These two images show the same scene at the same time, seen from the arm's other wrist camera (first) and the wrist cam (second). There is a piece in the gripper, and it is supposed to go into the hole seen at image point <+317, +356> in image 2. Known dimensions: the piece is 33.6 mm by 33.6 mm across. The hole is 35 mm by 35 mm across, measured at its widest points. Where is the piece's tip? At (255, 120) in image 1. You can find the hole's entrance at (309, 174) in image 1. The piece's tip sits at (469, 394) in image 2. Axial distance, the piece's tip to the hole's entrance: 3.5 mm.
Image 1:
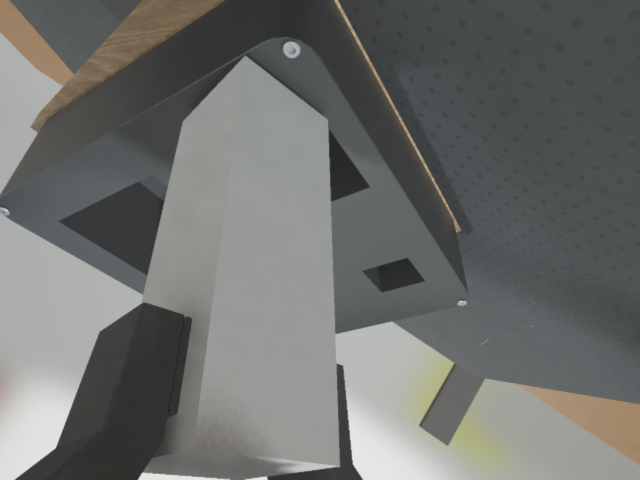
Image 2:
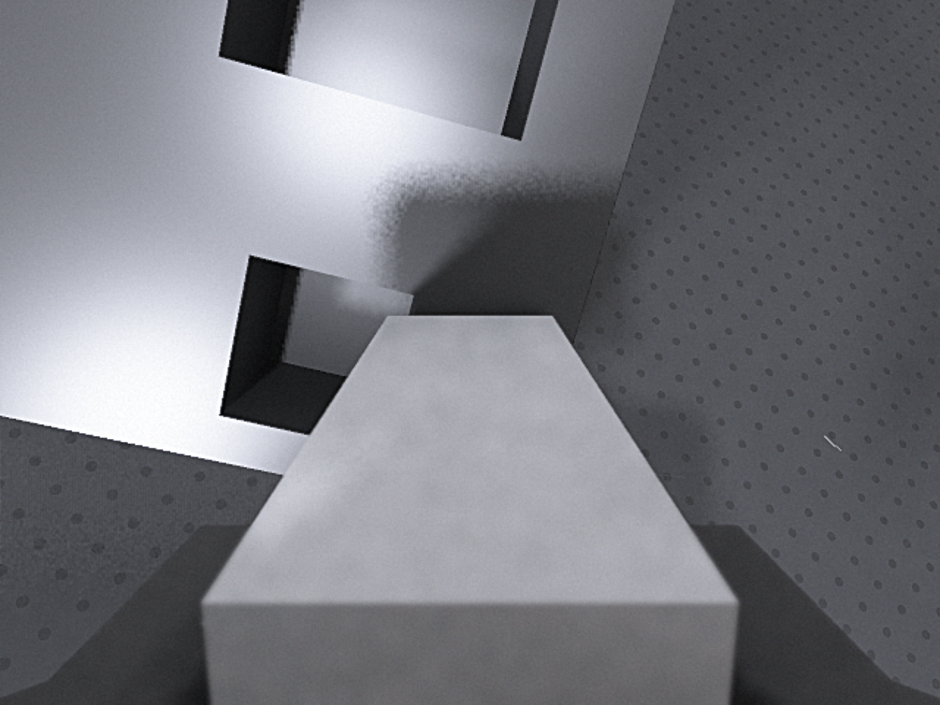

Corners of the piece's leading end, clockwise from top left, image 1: (245, 55), (327, 119), (263, 170), (182, 121)
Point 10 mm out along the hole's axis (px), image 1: (308, 194)
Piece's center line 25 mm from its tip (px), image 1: (249, 178)
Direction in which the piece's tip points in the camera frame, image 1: [-0.01, -0.83, 0.55]
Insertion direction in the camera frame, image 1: [0.02, -0.80, 0.60]
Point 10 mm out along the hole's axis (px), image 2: (310, 369)
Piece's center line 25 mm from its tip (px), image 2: (469, 435)
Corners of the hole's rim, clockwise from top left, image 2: (249, 254), (419, 296), (381, 451), (218, 415)
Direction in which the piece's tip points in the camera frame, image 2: [0.00, -0.23, 0.97]
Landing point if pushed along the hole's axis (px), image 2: (468, 389)
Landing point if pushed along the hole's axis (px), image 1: (256, 114)
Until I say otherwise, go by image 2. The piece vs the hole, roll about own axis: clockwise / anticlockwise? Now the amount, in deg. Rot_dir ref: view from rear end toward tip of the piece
Anticlockwise, 15°
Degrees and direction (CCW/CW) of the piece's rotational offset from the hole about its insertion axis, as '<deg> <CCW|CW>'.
15 CCW
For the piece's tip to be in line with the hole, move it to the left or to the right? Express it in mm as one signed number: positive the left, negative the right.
+33
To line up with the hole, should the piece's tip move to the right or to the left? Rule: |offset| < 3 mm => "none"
Left
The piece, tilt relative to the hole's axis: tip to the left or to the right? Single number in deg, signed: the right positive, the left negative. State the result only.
+4
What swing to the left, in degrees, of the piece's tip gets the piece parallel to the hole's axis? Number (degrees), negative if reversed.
+4
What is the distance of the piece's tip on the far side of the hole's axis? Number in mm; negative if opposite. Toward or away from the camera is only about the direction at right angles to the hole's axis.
+2
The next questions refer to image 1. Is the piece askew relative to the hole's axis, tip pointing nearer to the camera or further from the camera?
Nearer
